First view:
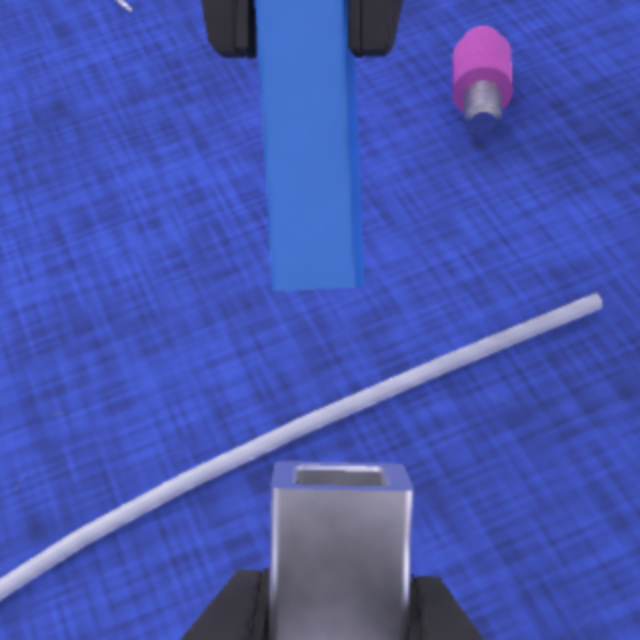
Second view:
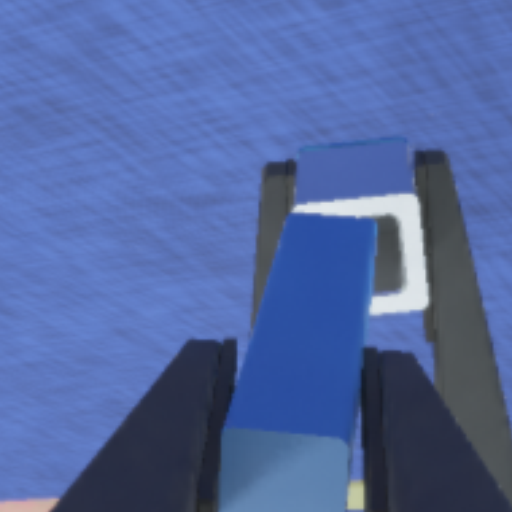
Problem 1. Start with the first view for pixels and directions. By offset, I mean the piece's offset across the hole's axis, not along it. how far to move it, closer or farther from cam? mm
closer, 10.7 mm
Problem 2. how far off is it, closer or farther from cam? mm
farther, 10.7 mm
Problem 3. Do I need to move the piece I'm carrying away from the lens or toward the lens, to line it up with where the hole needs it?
I need to move it toward the lens.
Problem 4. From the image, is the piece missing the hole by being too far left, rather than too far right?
Yes
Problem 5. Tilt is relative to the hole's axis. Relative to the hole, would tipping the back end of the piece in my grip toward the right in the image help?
Yes
